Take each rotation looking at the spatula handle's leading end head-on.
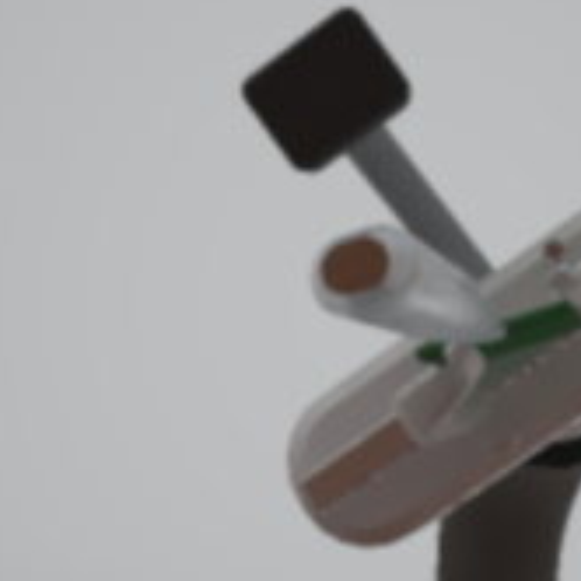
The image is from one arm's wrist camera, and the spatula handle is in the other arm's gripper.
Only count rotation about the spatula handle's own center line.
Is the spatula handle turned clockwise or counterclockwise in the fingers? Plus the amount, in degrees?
clockwise, 18°
